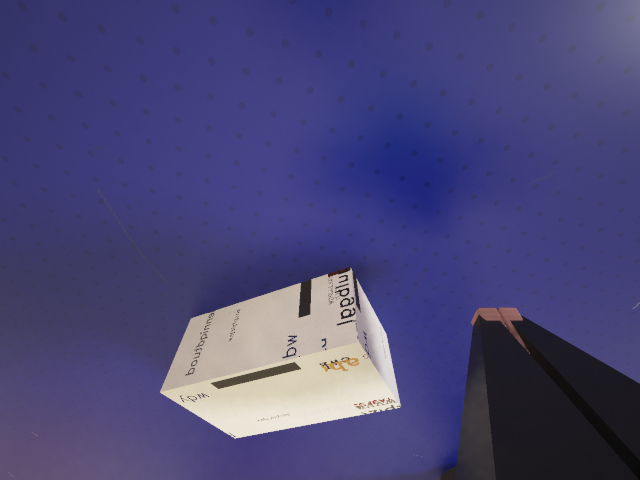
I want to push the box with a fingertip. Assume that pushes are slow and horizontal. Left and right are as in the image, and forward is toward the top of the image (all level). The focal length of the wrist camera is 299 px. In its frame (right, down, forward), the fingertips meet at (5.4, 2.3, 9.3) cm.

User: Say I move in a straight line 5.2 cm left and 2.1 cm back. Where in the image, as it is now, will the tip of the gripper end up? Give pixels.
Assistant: (325, 352)

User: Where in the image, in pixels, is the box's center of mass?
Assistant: (287, 359)

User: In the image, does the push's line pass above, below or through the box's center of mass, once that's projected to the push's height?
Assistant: Above it

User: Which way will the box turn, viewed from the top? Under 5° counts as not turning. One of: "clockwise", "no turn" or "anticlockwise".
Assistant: anticlockwise
